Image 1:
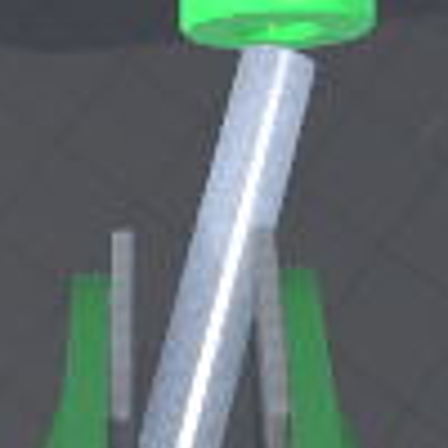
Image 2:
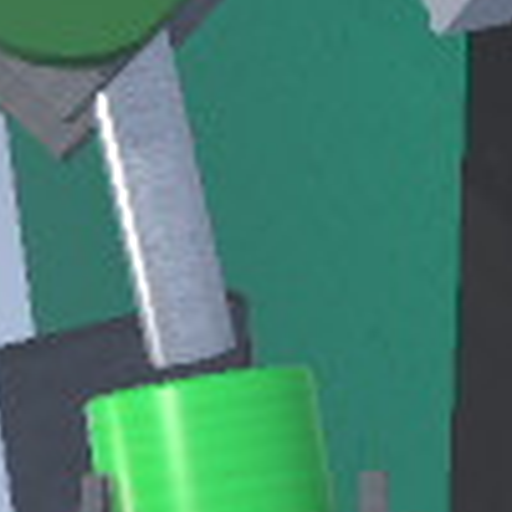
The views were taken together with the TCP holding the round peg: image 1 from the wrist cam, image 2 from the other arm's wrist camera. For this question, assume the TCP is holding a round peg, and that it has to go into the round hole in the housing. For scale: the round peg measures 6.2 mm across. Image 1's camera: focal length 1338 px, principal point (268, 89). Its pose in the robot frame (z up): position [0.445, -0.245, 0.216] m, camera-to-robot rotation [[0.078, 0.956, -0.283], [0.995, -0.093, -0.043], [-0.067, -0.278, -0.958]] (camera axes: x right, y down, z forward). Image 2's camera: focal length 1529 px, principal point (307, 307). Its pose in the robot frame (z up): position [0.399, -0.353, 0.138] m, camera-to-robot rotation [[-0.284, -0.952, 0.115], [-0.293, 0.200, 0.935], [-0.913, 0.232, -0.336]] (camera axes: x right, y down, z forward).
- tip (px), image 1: (279, 58)
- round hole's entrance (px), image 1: (278, 31)
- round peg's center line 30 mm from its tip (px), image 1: (186, 417)
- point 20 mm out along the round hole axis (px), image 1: (287, 271)
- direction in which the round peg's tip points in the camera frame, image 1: [0.24, -0.93, 0.28]
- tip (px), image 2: (192, 352)
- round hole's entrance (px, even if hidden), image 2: (198, 384)
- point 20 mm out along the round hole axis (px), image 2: (155, 111)
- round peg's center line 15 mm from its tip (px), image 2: (145, 144)
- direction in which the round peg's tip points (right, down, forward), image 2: [0.20, 0.96, 0.19]
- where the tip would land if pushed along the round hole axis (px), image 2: (197, 384)
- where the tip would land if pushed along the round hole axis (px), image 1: (278, 31)
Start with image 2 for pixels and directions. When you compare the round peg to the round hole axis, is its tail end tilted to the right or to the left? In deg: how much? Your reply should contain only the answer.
left, 4 degrees
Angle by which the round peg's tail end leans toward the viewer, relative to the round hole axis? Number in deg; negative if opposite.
+17
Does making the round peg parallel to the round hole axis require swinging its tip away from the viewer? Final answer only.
no
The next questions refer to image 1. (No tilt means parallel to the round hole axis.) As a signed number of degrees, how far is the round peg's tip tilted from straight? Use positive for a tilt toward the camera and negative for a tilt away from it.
-7°
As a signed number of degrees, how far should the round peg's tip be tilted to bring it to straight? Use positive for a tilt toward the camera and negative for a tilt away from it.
+7°
